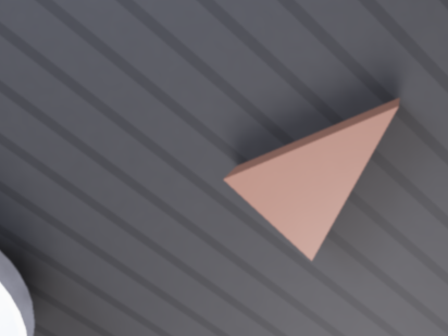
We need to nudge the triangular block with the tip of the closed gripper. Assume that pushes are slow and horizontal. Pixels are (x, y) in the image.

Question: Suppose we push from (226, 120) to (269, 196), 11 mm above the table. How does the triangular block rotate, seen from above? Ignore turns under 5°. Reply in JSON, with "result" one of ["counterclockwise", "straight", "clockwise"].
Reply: {"result": "counterclockwise"}
